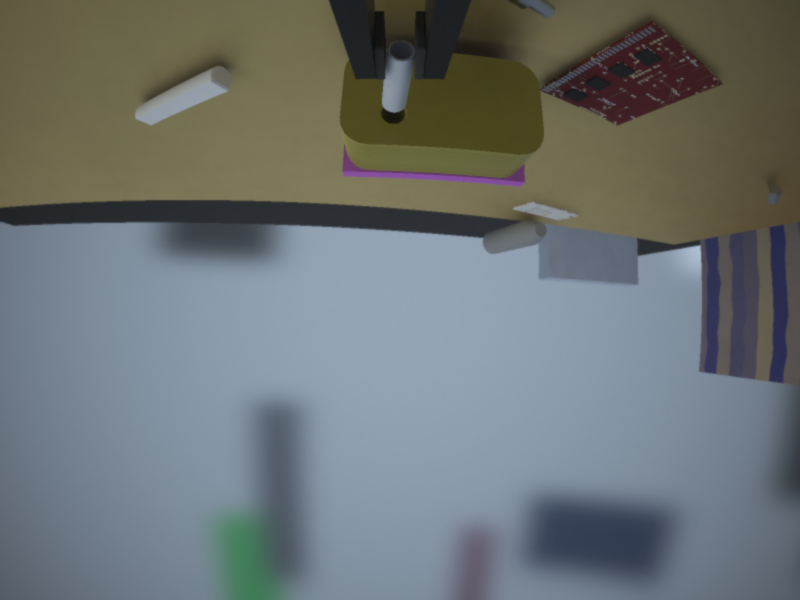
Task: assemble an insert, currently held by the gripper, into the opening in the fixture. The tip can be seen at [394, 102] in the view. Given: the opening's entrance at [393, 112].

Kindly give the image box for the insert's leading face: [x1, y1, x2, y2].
[382, 92, 405, 112]
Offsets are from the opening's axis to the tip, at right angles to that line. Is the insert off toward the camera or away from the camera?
toward the camera
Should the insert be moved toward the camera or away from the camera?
away from the camera
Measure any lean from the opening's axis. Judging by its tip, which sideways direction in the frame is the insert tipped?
Left
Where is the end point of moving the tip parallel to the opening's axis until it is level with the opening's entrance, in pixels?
[393, 114]
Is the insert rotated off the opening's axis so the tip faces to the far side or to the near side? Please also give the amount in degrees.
Near side, 2°
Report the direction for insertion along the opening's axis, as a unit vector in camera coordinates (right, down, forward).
[-0.04, 0.03, 1.00]
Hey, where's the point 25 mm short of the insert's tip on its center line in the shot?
[400, 54]
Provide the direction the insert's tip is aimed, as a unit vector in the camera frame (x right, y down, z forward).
[-0.08, 0.07, 0.99]
